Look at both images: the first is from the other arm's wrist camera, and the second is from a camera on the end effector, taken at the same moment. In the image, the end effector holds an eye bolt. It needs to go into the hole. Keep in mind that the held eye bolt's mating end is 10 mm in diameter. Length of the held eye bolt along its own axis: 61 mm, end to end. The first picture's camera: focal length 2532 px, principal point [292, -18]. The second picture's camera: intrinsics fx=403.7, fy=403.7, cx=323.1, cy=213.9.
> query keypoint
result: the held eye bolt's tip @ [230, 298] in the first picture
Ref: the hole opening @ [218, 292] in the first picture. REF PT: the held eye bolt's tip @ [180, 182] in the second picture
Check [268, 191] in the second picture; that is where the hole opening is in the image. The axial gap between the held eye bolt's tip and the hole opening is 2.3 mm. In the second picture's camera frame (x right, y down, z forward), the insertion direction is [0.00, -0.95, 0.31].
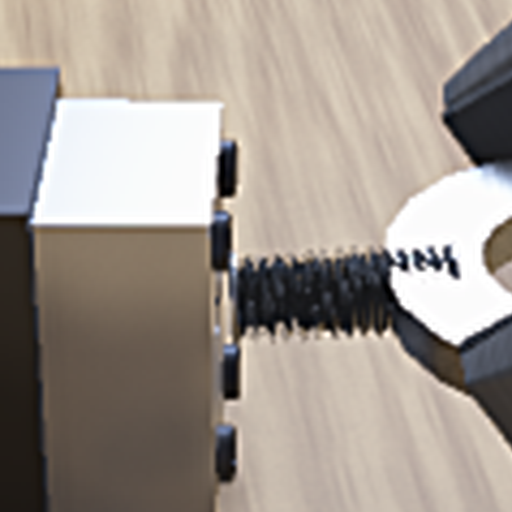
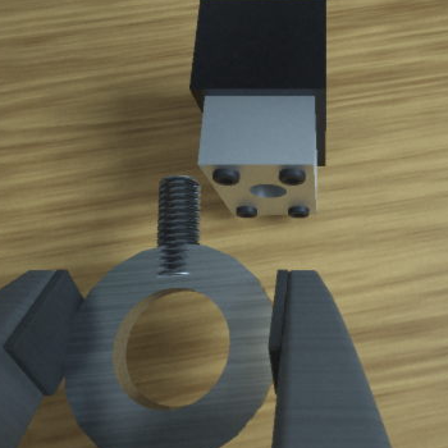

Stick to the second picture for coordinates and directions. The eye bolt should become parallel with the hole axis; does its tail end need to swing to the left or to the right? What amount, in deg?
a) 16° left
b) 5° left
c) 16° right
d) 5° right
b

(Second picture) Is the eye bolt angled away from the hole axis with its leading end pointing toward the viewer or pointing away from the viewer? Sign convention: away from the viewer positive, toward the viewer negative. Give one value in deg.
1

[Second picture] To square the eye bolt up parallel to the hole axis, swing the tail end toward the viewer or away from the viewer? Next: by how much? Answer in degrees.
Away, 1°

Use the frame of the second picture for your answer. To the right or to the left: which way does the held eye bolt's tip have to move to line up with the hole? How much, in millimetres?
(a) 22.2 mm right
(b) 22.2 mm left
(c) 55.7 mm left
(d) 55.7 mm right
a

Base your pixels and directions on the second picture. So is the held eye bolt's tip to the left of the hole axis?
Yes

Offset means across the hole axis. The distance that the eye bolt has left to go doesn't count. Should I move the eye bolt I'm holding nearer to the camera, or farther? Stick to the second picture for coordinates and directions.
I should move it farther.

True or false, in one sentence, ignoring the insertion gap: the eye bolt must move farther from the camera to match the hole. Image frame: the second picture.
True, it must move farther from the camera.

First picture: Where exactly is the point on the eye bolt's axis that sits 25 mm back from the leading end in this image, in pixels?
[469, 287]

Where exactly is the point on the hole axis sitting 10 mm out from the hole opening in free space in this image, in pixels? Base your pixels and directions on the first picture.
[306, 293]

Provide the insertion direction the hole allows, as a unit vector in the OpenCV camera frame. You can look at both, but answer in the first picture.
[-1.00, 0.00, 0.02]

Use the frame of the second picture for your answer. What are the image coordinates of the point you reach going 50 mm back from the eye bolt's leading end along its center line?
[174, 404]

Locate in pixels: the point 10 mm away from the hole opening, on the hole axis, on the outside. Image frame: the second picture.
[266, 226]

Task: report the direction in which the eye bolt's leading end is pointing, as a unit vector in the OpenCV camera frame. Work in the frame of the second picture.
[-0.09, -0.95, 0.31]

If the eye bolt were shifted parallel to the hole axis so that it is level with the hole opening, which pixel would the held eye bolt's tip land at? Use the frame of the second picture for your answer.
[181, 173]

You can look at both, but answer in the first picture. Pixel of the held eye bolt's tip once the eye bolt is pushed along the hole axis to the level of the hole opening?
[207, 298]

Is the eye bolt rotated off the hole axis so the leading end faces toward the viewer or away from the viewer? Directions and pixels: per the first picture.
Toward
